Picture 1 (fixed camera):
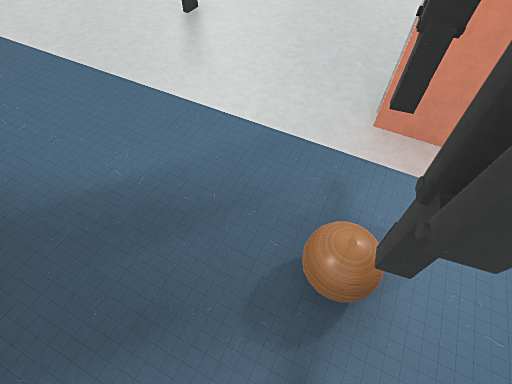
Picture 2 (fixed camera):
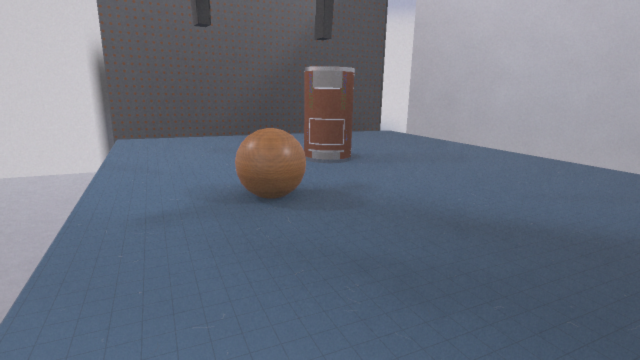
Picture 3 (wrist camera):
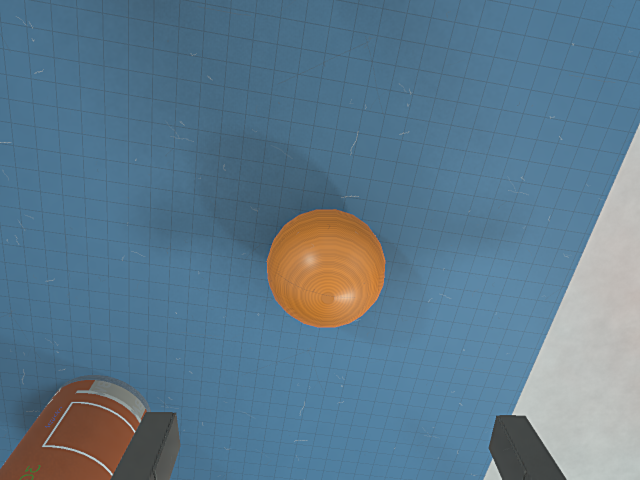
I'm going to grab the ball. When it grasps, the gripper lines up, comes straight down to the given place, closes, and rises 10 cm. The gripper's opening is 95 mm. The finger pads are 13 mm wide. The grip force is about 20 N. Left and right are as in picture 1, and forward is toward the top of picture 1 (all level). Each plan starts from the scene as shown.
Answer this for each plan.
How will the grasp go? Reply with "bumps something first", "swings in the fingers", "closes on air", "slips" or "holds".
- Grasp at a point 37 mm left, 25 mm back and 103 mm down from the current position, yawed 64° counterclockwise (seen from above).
closes on air
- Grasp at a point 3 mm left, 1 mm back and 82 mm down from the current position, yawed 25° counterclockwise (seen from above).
slips
